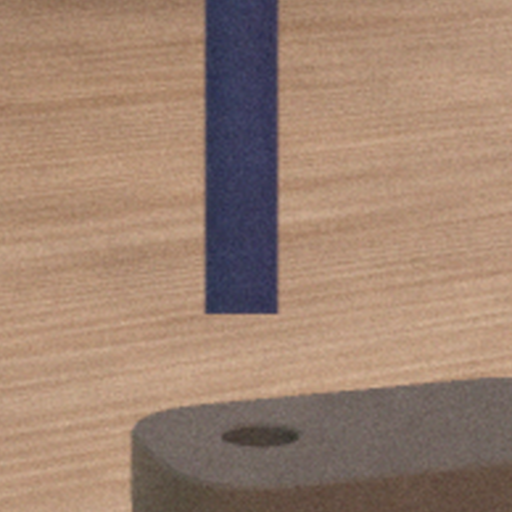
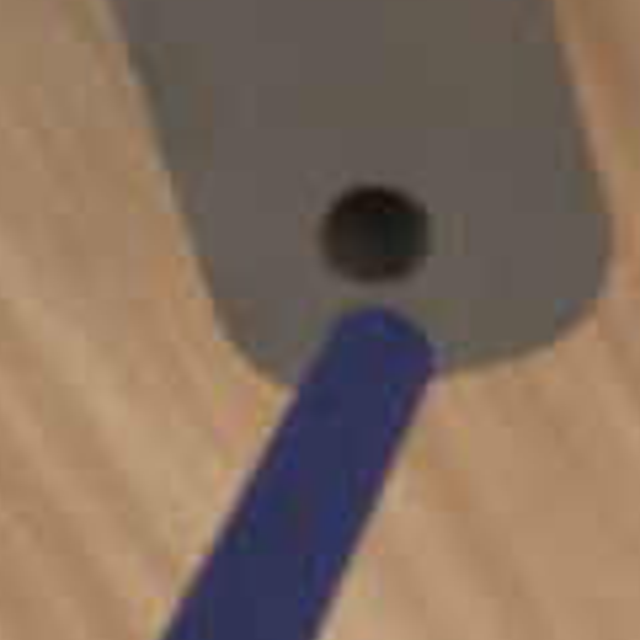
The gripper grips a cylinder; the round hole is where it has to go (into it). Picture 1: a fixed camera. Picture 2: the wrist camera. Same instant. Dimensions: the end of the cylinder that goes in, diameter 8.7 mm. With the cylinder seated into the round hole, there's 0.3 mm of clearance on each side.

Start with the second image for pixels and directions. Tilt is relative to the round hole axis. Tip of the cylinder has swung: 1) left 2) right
2
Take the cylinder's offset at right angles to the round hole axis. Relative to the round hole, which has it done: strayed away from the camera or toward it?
away
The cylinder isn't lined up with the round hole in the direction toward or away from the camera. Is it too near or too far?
Too far
